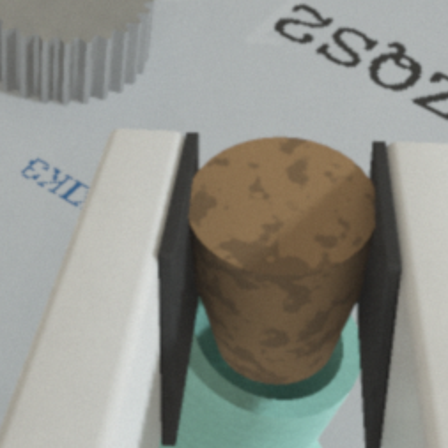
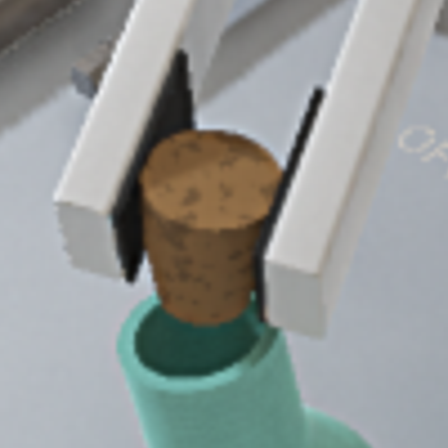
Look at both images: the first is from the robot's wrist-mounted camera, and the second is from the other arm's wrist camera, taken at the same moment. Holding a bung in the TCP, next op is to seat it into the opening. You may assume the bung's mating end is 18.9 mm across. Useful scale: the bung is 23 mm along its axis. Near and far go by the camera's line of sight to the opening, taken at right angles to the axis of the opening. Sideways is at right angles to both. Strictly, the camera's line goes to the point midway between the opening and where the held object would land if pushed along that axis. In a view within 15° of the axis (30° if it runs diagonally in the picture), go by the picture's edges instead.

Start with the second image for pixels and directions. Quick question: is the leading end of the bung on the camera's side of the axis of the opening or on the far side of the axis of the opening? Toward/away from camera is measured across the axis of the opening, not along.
far side

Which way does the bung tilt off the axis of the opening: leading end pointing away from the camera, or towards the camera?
away

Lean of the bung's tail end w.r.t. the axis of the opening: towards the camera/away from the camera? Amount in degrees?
towards, 9°
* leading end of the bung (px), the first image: (276,335)
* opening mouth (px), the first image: (269,333)
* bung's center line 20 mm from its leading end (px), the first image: (281,222)
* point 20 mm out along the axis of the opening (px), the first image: (323,234)
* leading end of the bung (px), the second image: (204,288)
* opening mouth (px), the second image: (198,332)
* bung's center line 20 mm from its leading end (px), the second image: (211,193)
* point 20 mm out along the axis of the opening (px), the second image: (169,231)
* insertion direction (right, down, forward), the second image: [0.17, 0.71, 0.68]
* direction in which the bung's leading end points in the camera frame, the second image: [-0.09, 0.65, 0.75]
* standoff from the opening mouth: 5.1 mm
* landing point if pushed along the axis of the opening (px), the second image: (211,313)
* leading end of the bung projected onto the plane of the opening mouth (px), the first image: (263,358)

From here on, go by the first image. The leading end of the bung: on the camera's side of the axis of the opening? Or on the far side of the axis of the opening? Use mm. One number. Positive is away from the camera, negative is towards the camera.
-4.0

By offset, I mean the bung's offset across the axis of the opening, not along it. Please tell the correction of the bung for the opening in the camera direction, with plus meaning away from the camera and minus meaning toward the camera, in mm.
+4.0 mm
